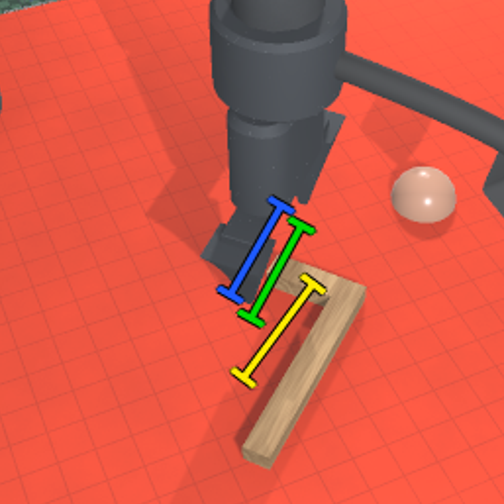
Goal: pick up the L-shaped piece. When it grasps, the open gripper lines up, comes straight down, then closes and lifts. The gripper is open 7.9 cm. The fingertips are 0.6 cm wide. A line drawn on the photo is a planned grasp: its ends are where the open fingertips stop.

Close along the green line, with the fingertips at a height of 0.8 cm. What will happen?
It's held firmly, and lifts cleanly.
